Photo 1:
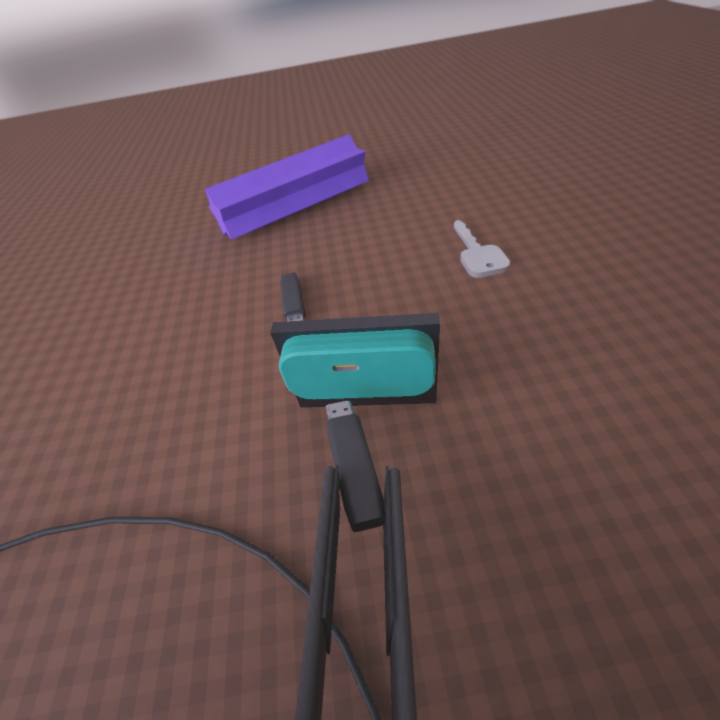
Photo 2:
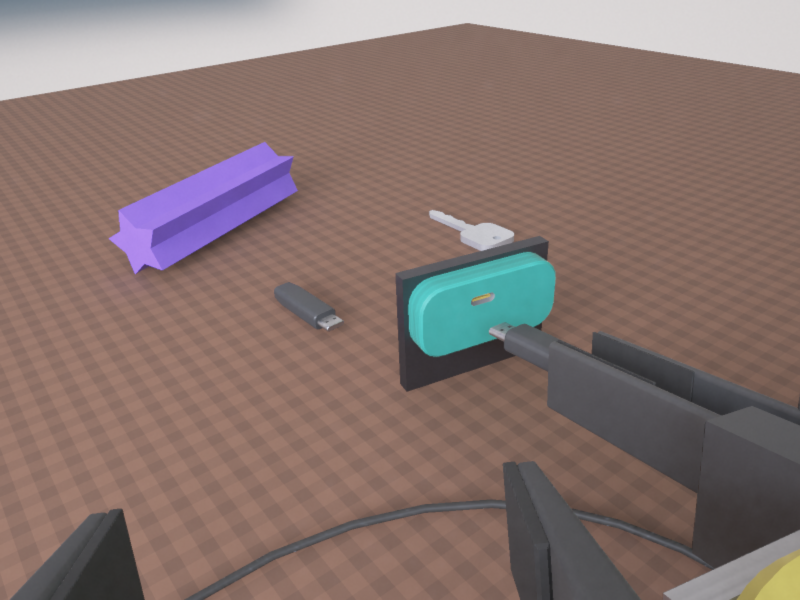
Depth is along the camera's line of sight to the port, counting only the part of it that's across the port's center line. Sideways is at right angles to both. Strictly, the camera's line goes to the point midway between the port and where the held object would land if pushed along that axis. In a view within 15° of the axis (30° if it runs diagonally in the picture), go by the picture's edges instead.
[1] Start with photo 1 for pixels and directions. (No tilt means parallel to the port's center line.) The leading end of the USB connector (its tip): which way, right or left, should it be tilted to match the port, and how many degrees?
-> Right, 16°
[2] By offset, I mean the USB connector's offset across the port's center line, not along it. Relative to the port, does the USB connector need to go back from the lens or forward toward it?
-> Forward toward the lens, 4.1 mm.
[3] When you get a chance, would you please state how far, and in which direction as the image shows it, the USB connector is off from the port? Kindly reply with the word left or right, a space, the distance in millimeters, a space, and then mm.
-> left 1.3 mm
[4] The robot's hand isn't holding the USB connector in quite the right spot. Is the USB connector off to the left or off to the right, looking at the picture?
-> It's off to the left.
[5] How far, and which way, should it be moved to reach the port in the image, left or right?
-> 1.3 mm right
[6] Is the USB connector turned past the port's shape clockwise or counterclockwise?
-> clockwise
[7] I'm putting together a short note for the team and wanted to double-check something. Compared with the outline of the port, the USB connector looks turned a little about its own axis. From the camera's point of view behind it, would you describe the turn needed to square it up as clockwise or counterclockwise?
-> Counterclockwise
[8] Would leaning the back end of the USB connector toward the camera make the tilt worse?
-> Yes
